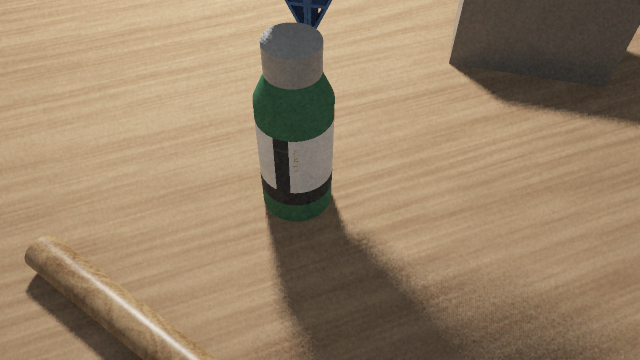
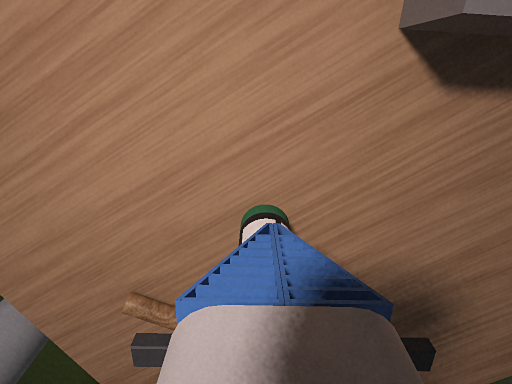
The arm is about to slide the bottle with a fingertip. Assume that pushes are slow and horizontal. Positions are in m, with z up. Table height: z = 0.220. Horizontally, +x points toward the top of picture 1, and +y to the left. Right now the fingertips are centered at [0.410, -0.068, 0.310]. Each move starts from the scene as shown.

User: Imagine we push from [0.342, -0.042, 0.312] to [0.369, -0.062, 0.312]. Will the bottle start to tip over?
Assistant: Yes

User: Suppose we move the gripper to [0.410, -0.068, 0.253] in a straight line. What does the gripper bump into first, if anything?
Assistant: Nothing

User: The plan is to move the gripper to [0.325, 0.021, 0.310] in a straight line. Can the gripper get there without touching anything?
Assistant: No.
